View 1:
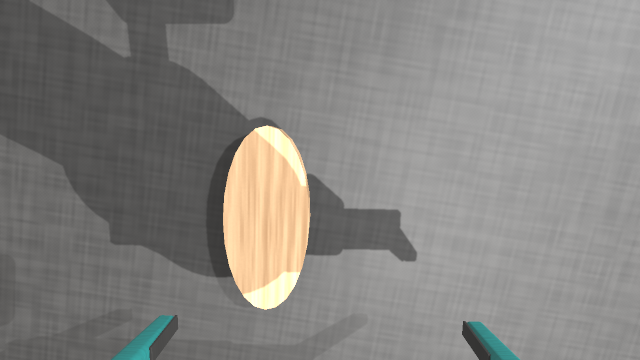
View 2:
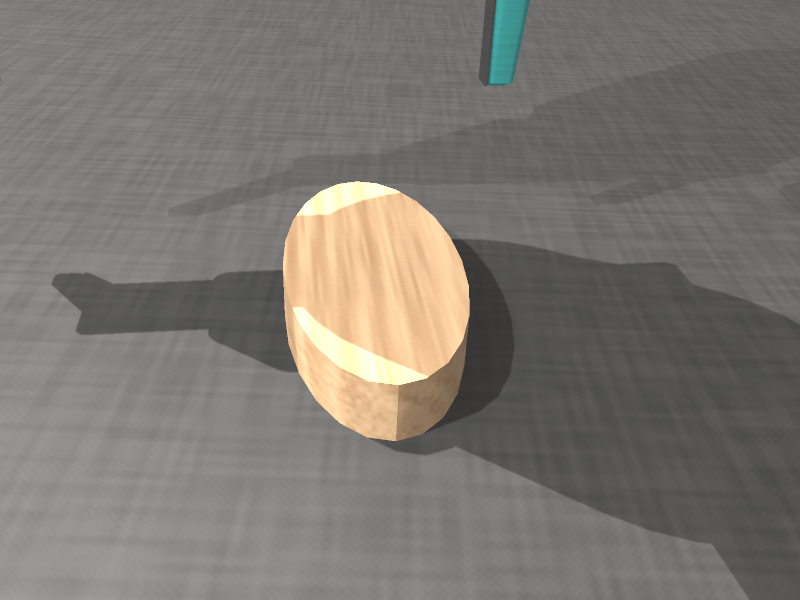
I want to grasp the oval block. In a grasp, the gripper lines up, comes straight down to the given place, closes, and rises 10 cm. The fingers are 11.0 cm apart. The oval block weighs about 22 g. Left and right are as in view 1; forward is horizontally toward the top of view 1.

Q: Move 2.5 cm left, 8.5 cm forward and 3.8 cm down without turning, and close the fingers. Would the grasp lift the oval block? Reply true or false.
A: false
